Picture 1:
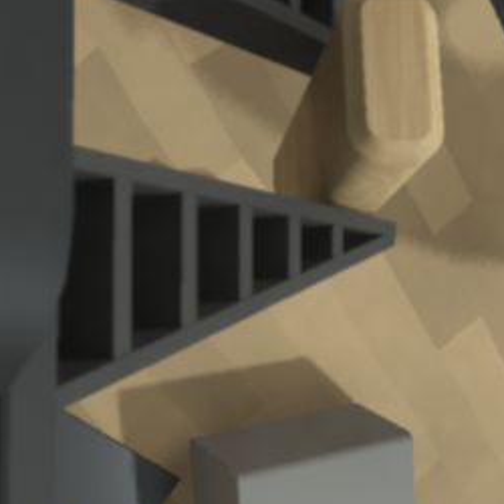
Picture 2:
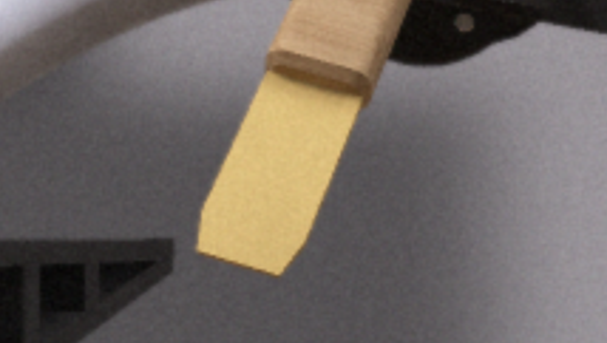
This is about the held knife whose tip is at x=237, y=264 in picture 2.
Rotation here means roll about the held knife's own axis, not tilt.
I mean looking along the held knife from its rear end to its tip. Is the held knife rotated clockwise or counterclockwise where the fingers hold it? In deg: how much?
2 deg counterclockwise

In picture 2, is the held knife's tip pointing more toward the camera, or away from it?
Toward
